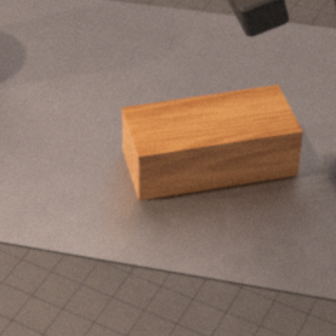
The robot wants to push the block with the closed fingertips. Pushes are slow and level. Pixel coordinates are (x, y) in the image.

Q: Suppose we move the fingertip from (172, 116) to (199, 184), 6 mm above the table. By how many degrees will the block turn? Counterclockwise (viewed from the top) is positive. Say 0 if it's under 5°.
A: 45
